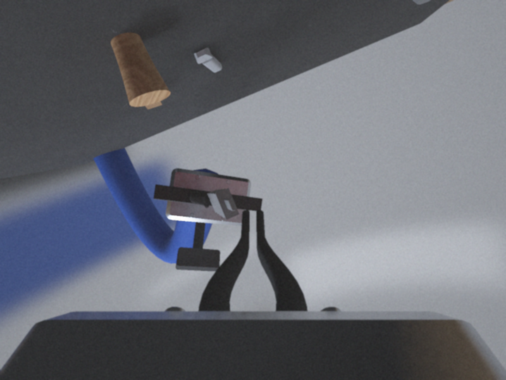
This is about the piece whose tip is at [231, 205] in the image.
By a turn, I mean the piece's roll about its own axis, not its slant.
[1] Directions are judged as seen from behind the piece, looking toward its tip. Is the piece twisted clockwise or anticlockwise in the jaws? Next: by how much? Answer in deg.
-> clockwise, 30°

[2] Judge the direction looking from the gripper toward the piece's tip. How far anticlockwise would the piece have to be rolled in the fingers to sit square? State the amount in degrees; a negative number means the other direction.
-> 30

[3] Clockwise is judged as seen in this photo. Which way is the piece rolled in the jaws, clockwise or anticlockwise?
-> anticlockwise
